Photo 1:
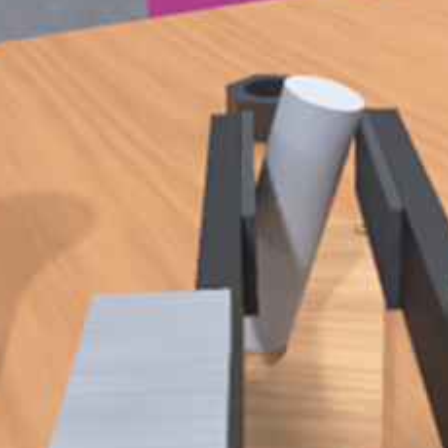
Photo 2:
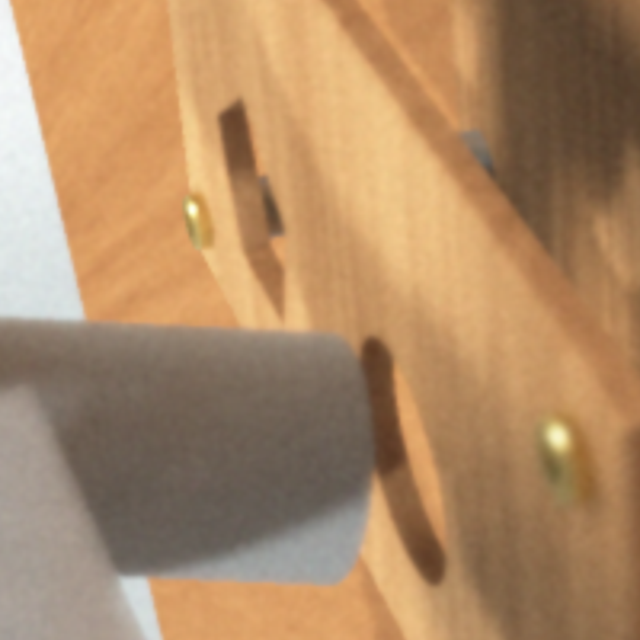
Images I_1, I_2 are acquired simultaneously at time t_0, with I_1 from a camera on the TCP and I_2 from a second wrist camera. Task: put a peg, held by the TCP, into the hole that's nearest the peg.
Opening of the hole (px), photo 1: [250, 344]
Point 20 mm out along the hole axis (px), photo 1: [246, 259]
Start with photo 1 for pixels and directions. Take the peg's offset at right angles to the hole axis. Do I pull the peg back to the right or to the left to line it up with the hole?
left
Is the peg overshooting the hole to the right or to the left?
right
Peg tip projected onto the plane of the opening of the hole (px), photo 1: [254, 343]
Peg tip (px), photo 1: [254, 325]
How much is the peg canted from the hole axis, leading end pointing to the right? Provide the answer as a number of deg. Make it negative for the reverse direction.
-16
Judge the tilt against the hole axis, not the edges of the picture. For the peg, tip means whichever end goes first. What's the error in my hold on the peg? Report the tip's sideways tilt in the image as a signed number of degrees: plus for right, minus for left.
-16°
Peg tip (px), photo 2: [329, 458]
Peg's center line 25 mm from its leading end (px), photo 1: [286, 219]
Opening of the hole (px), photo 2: [401, 460]
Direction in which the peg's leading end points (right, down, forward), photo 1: [-0.26, 0.92, 0.28]
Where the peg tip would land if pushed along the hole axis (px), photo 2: [398, 443]
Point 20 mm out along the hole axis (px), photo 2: [81, 528]
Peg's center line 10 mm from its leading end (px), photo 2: [169, 451]
